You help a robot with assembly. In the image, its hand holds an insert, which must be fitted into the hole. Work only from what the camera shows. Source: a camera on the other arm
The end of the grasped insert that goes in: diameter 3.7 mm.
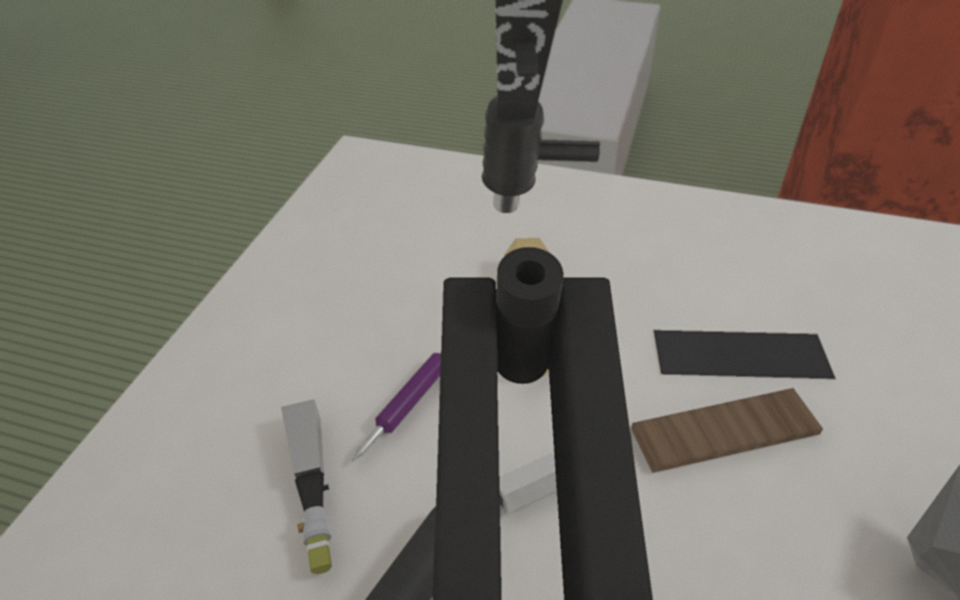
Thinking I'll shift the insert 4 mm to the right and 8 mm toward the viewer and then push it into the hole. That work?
Not yet. Tilt the insert's tail end 2.1 deg to the left and 2.7 deg toward the viewer, pivoting on its tip. Then make that move, and slide it straight in.
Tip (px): [505, 204]
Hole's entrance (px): [530, 272]
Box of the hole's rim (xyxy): [514, 260, 545, 284]
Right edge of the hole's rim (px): [545, 273]
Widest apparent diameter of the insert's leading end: 27 px
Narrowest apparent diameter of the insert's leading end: 19 px
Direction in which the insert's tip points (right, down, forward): [-0.04, 0.61, 0.79]
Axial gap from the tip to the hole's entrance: 4 mm
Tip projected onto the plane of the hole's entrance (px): [504, 223]
